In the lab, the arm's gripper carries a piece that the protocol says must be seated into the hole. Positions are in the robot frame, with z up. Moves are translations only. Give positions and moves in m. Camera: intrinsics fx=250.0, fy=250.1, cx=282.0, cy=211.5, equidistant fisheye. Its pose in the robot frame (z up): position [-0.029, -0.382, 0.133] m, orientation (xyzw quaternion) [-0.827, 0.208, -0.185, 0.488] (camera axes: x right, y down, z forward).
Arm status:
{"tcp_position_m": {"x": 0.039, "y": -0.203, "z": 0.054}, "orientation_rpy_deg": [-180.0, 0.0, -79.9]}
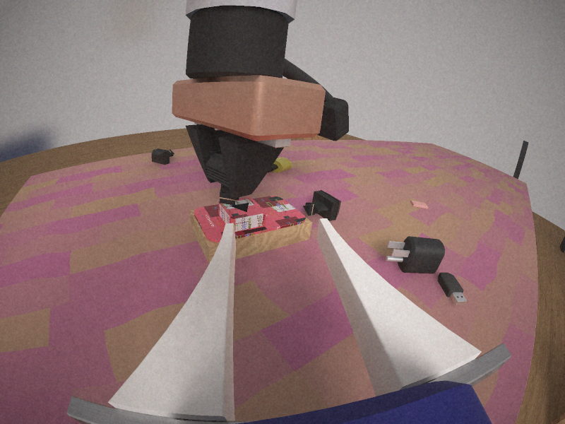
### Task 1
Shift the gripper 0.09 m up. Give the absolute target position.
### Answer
{"x": 0.039, "y": -0.203, "z": 0.144}
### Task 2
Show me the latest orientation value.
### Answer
[-180.0, 0.0, -79.9]
